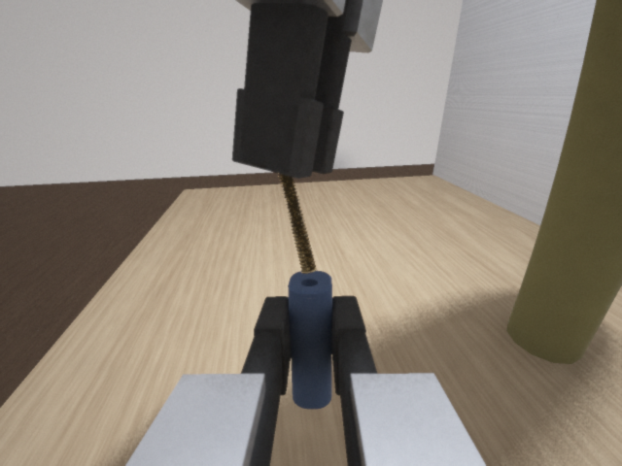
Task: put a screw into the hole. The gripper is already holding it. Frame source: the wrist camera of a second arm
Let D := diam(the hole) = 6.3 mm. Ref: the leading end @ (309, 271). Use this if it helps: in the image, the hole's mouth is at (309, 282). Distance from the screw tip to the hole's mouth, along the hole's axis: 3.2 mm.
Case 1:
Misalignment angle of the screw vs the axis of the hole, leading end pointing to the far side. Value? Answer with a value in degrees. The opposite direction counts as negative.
-7
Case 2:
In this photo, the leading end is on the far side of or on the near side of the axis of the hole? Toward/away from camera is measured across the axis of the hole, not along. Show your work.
Leading end at (309, 271), hole at (309, 282)
Gap along the axis ≈ 3.2 mm
Pushed straight in, it lands at (309, 279)
Its miss has a component of 3.6 px to the far side
Scale that way ≈ 1.13 px/mm
Offset = 3.6 / 1.13 = 3.2 mm
Answer: Far side
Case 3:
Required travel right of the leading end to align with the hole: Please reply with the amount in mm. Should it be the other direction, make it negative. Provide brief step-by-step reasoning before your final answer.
Leading end at (309, 271), hole at (309, 282)
Gap along the axis ≈ 3.2 mm
Pushed straight in, it lands at (309, 279)
Its miss has a component of 0.2 px right
Scale that way ≈ 2.71 px/mm
Offset = 0.2 / 2.71 = 0.1 mm
Answer: -0.1
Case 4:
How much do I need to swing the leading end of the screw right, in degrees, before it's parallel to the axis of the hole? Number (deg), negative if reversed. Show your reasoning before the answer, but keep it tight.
Leading end at (309, 271)
30 mm back along its center line: (290, 191)
If it were straight, that would be at (307, 190)
The difference has a component of 18.0 px left
At about 2.85 px/mm, that's 18.0 / 2.85 = 6.3 mm
Its back end leans asin(6.3 / 30) = 12° that way, so its leading end points right
Answer: -12
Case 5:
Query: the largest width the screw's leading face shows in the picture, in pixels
15 px
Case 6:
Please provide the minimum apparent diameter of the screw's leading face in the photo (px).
4 px
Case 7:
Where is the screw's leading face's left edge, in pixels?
(301, 272)
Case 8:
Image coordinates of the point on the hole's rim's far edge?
(309, 279)
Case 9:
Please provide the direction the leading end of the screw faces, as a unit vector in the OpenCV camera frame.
[0.23, 0.96, 0.14]
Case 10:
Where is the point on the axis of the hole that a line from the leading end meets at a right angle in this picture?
(309, 274)
